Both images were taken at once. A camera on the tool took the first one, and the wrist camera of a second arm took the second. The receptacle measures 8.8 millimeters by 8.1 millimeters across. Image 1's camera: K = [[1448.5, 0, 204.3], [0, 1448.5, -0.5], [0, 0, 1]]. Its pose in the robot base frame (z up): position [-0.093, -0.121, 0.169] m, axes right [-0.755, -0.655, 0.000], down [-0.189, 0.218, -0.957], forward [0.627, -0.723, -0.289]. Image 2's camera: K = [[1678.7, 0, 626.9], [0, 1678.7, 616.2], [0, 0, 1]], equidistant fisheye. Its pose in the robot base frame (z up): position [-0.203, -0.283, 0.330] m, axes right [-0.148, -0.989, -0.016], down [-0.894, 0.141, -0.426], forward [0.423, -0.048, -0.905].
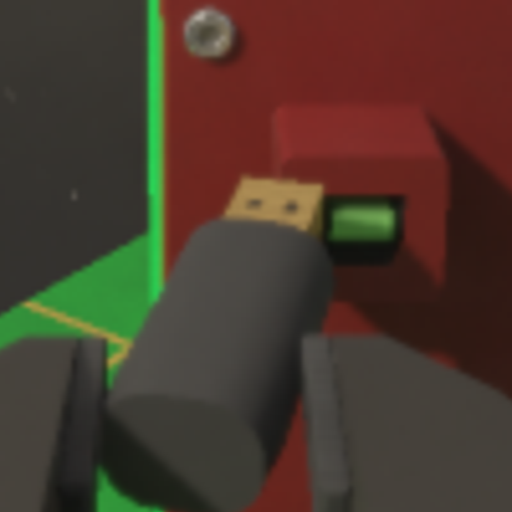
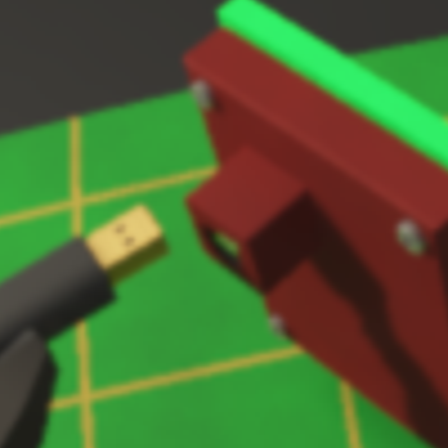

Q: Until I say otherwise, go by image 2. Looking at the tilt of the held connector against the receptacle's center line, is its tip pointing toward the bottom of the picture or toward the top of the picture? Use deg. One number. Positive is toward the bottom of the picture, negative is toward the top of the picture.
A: 10.0
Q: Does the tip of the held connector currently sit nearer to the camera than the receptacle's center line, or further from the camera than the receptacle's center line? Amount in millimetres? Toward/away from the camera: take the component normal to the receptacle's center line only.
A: further, 1 mm
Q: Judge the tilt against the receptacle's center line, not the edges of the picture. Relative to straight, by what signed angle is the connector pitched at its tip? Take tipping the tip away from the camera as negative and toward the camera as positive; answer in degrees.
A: +9.7°
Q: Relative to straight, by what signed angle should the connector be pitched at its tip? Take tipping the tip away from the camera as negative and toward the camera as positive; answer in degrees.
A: -9.7°
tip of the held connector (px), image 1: (283, 214)
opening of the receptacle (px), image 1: (362, 230)
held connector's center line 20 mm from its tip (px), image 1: (239, 315)
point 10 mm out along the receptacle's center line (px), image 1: (373, 275)
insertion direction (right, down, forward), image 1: [0.00, -0.29, 0.96]
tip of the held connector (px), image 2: (158, 230)
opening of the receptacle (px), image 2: (223, 248)
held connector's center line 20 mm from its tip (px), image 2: (60, 290)
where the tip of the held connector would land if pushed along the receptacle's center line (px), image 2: (185, 207)
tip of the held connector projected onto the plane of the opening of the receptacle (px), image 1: (280, 186)
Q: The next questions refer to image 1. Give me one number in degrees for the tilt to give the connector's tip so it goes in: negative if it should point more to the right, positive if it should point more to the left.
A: +13.8°
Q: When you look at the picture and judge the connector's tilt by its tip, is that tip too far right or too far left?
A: The tip is too far right.
